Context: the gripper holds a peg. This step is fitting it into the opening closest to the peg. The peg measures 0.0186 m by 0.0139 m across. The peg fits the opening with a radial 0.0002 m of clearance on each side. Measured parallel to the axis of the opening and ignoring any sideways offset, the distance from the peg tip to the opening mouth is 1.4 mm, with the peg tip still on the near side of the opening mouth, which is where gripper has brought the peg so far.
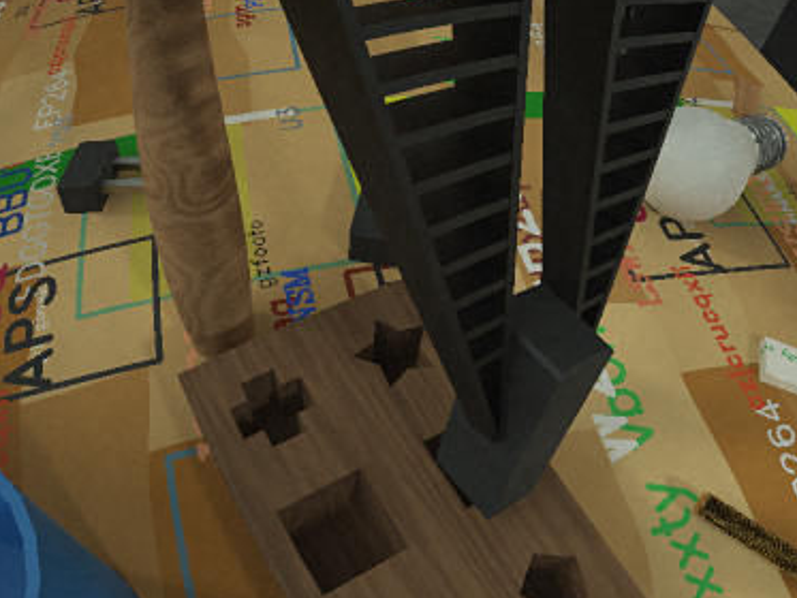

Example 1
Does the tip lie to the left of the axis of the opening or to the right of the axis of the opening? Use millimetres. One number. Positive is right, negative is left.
4.3

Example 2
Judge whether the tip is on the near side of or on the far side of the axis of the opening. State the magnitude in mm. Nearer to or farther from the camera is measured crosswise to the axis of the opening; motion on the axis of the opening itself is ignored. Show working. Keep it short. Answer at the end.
Tip at (483, 477), opening at (469, 460)
Gap along the axis ≈ 1.4 mm
Pushed straight in, it lands at (482, 479)
Its miss has a component of 12.5 px to the near side
Scale that way ≈ 3.9 px/mm
Offset = 12.5 / 3.9 = 3.2 mm
Answer: Near side, 3.2 mm

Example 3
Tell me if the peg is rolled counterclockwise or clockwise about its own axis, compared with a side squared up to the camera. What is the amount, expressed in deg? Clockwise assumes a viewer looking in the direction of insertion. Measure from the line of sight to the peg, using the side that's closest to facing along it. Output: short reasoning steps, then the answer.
Across its tip, its midline runs from (460, 450) to (507, 504)
Square to the camera, that would run from (449, 461) to (517, 492)
So it's rolled about 29° clockwise
Answer: Clockwise, 29 degrees

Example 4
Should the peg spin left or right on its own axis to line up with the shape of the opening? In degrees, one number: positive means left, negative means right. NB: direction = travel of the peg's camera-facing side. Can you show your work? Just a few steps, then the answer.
Across its tip, its midline runs from (460, 450) to (507, 504)
Matched to the opening, that would run from (463, 449) to (504, 505)
So it's rolled about 6° right
Answer: 6

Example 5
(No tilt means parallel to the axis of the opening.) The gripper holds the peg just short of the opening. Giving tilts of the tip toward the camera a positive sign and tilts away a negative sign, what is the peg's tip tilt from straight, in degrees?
+8°

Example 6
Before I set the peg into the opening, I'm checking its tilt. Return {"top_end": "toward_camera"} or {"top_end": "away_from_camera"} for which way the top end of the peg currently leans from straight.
{"top_end": "away_from_camera"}
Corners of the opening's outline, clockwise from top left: (422, 441), (473, 416), (517, 479), (466, 508)
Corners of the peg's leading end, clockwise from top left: (440, 462), (479, 439), (526, 491), (487, 517)
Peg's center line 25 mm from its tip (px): (512, 413)
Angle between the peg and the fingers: 17 degrees
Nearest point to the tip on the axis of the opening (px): (470, 458)
